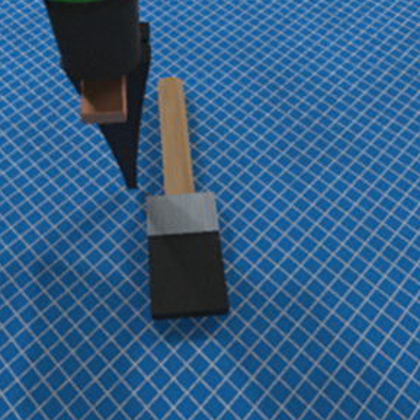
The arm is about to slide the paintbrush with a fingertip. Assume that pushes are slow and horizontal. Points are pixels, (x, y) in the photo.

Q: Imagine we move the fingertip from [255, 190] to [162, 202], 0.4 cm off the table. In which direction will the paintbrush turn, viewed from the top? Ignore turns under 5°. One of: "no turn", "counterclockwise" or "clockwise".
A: no turn
